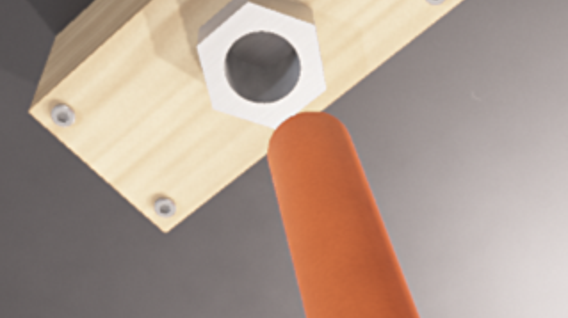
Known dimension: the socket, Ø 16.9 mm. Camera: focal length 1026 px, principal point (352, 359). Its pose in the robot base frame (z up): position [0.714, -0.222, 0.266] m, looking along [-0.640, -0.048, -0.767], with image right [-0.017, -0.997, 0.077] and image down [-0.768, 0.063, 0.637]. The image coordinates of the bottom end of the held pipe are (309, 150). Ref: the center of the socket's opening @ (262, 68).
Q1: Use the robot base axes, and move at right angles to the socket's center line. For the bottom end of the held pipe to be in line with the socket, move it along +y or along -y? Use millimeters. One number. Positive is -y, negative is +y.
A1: -8.6
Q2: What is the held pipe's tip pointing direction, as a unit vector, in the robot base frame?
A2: [-0.01, 0.10, -0.99]
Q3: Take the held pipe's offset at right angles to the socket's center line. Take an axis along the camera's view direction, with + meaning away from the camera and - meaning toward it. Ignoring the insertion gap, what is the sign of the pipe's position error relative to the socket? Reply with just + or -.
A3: +
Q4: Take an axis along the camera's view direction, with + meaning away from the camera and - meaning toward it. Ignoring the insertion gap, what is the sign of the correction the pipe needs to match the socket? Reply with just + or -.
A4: -
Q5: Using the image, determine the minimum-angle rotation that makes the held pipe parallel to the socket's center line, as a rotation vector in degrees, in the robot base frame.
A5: [-6, 0, 0]
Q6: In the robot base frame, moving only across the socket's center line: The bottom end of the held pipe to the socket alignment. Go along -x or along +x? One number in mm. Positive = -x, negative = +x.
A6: -2.1
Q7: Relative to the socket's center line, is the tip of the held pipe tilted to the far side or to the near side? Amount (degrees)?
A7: 0°
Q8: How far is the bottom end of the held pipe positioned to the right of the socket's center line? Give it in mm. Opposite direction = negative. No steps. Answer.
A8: 8.6
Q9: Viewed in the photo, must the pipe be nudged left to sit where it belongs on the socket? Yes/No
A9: Yes
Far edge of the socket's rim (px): (265, 104)
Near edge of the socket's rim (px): (259, 30)
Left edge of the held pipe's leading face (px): (267, 154)
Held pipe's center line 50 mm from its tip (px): (356, 298)
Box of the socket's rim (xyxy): [223, 30, 301, 104]
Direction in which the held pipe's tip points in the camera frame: [-0.18, -0.62, 0.76]
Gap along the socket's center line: 34.1 mm
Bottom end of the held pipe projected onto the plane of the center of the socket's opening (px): (302, 75)
